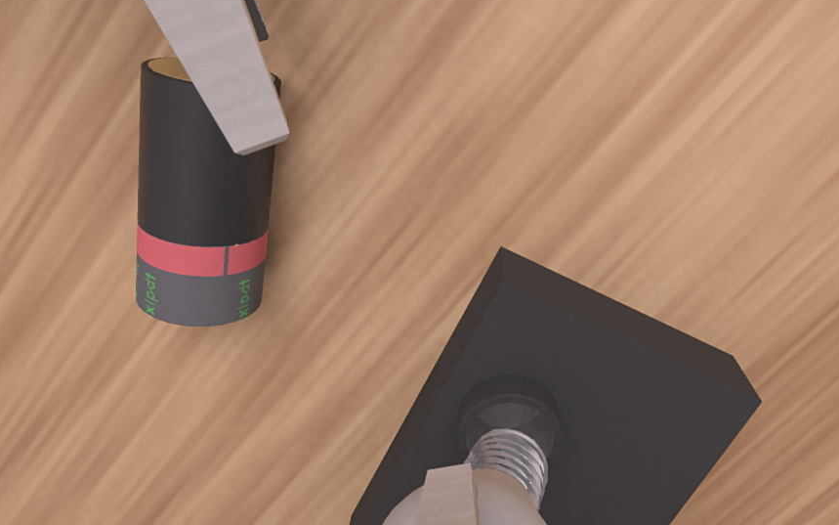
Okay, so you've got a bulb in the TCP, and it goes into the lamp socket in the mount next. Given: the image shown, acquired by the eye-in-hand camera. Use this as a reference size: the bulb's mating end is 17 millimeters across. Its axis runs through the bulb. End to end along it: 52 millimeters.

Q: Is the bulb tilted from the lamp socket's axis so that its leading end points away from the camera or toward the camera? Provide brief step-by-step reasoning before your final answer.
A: Leading end at [509, 463]
10 mm back along its center line: [499, 489]
If it were straight, that would be at [511, 496]
The difference has a component of 6.1 px toward the camera
At about 4.14 px/mm, that's 6.1 / 4.14 = 1.5 mm
Its rear end leans asin(1.5 / 10) = 9° that way, so its leading end points away from the camera
So: Away
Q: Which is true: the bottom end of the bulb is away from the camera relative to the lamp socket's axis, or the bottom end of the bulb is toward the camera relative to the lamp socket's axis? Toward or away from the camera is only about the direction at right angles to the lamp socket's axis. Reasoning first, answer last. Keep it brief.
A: Leading end at [509, 463], lamp socket at [509, 440]
Gap along the axis ≈ 3.5 mm
Pushed straight in, it lands at [509, 452]
Its miss has a component of 12.9 px away from the camera
Scale that way ≈ 3.93 px/mm
Offset = 12.9 / 3.93 = 3.3 mm
So: Away
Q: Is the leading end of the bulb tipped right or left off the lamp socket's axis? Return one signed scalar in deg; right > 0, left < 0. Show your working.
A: Leading end at [509, 463]
10 mm back along its center line: [499, 489]
If it were straight, that would be at [511, 496]
The difference has a component of 11.8 px left
At about 5.1 px/mm, that's 11.8 / 5.1 = 2.3 mm
Its rear end leans asin(2.3 / 10) = 13° that way, so its leading end points right
So: 13
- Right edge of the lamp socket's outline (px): [553, 437]
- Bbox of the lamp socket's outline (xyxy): [466, 403, 553, 475]
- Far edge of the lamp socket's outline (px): [512, 475]
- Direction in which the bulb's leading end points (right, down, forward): [0.26, -0.22, 0.94]
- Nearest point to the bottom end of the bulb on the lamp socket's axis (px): [510, 450]
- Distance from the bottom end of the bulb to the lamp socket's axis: 3.3 mm
